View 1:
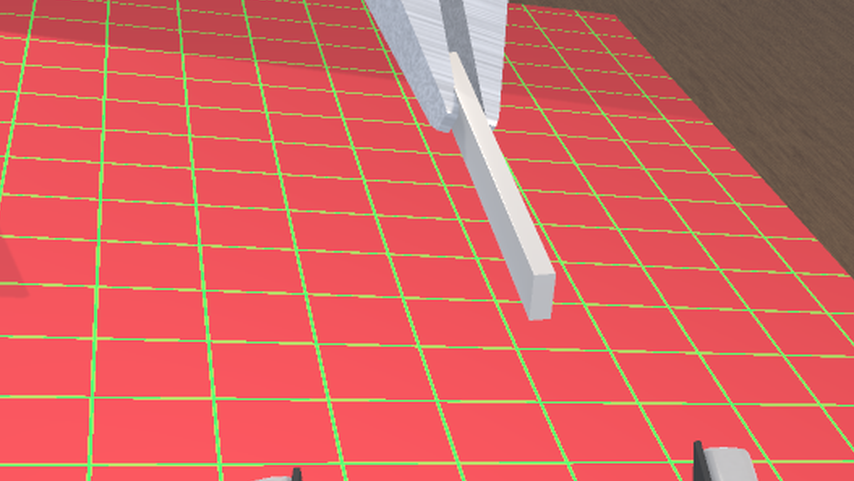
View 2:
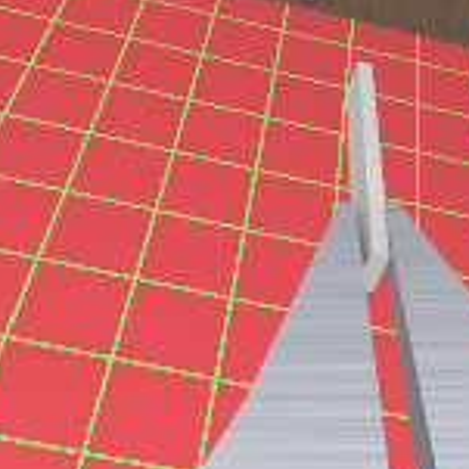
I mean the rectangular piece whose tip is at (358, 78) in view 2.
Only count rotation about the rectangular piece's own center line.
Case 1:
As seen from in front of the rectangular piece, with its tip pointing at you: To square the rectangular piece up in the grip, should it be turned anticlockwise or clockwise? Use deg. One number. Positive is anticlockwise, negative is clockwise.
-20

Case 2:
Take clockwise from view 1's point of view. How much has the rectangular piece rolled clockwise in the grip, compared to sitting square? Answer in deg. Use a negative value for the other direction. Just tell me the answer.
-20

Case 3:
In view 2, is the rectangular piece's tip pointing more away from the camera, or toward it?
away

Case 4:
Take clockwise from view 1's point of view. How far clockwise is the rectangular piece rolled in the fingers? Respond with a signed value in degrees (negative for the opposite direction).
-20
